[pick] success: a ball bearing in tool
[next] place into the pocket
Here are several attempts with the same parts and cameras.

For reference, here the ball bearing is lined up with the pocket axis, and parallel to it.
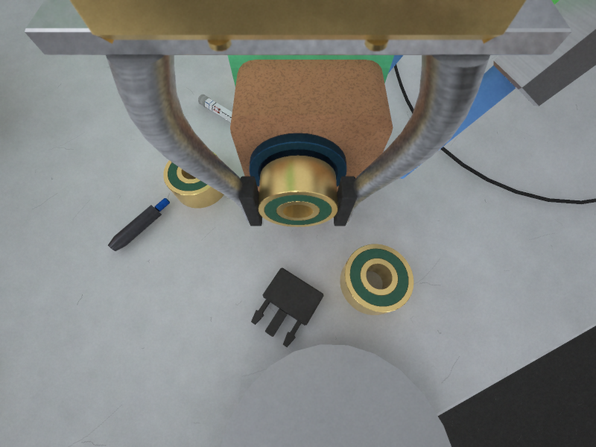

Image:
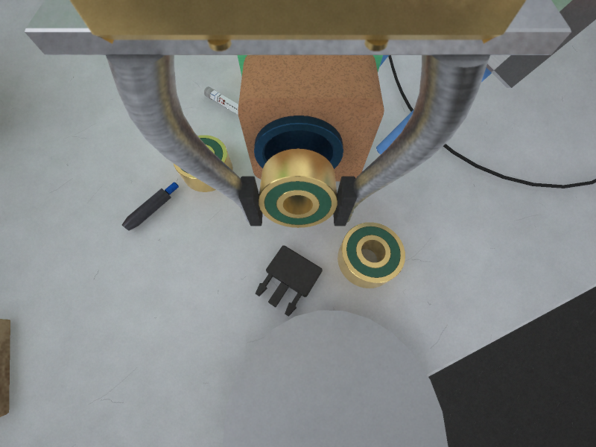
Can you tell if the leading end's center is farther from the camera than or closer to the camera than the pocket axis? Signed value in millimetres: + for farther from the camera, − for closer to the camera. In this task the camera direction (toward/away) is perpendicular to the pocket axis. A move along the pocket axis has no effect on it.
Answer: -3.3

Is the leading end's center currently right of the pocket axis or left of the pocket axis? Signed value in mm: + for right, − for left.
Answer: -0.2

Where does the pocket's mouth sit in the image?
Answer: [298, 156]

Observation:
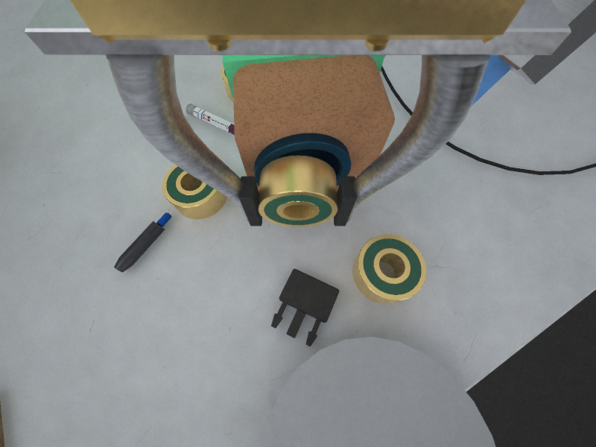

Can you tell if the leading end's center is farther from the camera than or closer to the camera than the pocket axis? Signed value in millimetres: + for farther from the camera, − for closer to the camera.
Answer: -0.7

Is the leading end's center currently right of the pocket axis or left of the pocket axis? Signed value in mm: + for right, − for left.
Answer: -3.4

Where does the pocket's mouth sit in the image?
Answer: [303, 175]

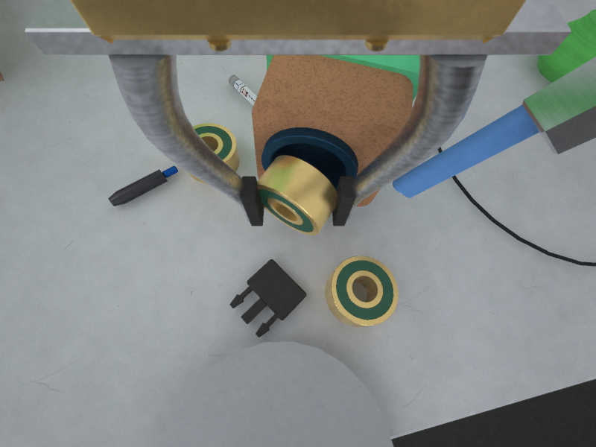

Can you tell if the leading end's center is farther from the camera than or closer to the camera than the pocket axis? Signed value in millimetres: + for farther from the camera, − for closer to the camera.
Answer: 0.0

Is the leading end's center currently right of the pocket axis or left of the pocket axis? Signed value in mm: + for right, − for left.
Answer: +0.1

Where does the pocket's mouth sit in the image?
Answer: [308, 171]

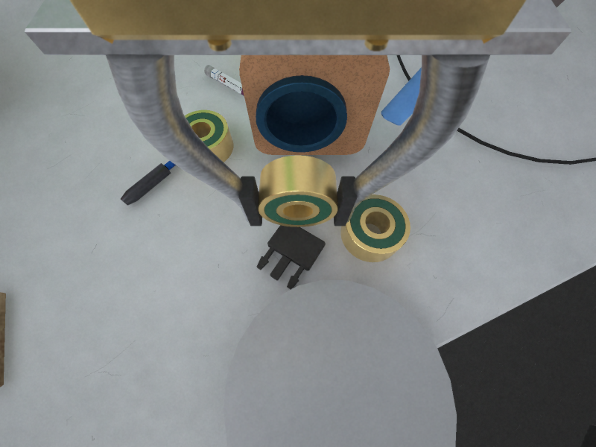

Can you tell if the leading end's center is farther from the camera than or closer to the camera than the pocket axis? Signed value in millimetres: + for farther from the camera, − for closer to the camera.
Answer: +4.5

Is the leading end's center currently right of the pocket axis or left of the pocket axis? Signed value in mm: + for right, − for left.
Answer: -2.2

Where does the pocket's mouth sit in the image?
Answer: [301, 123]

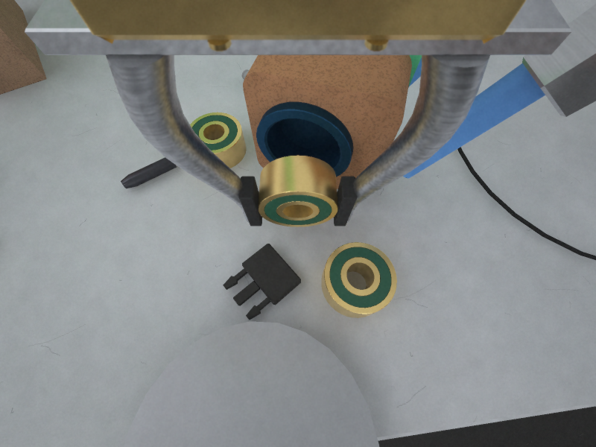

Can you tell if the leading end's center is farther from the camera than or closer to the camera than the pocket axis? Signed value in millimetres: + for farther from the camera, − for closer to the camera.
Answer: +7.1

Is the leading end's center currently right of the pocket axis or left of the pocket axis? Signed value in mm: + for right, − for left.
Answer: +3.1

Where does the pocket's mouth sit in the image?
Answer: [302, 150]

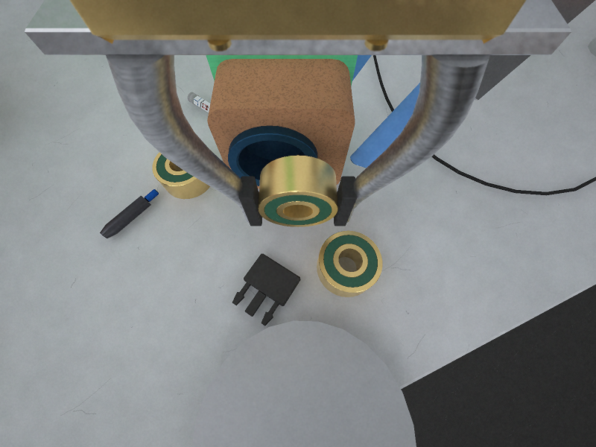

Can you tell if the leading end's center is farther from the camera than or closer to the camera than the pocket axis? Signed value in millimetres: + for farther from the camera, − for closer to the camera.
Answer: -9.4

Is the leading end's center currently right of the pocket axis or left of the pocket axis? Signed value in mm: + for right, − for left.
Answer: +14.9

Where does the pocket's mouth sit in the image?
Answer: [273, 165]

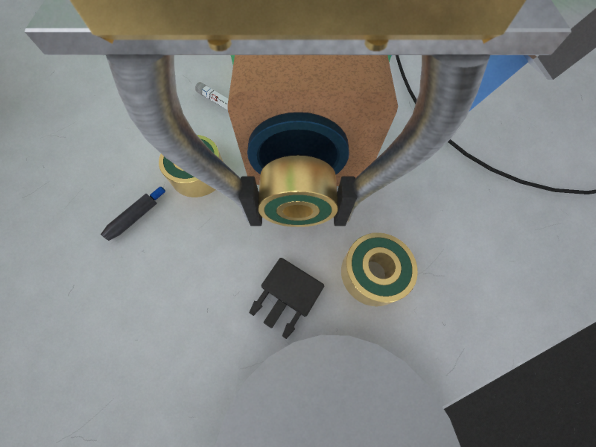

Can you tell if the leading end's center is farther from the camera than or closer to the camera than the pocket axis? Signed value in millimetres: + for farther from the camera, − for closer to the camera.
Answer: +8.5

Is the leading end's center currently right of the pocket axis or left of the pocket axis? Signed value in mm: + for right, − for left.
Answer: -0.2

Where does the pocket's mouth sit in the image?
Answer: [298, 159]
